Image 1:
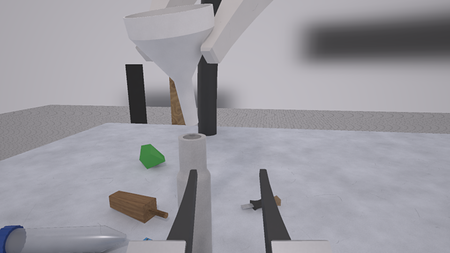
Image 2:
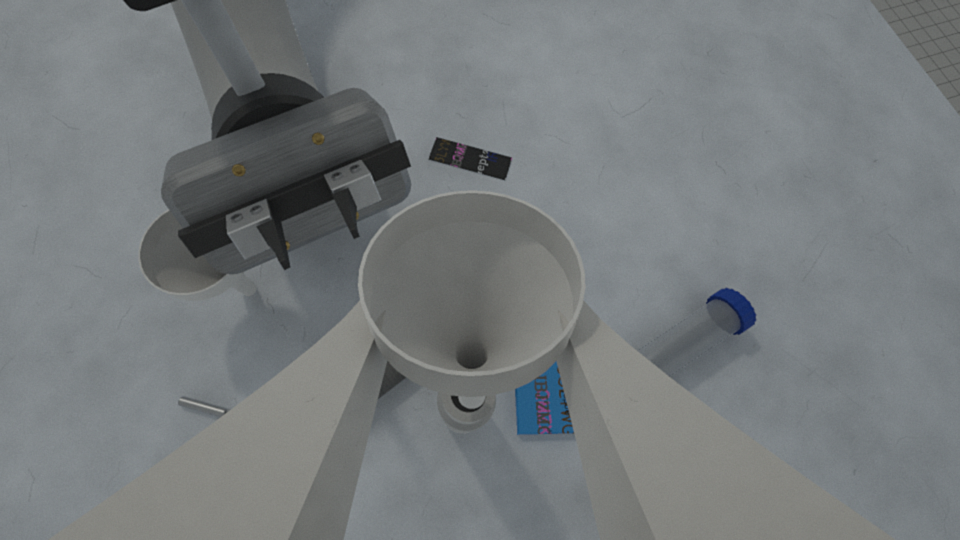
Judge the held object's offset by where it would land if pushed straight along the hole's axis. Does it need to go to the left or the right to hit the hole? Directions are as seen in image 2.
left
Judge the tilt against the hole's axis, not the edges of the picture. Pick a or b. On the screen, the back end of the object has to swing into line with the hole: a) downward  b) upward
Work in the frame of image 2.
a
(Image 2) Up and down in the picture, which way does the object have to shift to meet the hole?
Up
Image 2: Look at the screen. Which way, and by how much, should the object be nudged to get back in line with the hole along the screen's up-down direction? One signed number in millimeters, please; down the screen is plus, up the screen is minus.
-1 mm
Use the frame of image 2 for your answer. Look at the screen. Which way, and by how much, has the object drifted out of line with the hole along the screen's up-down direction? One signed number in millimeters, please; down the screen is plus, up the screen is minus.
+1 mm
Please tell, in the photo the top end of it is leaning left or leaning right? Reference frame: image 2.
left
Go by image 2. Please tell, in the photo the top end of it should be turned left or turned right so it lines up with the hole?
right
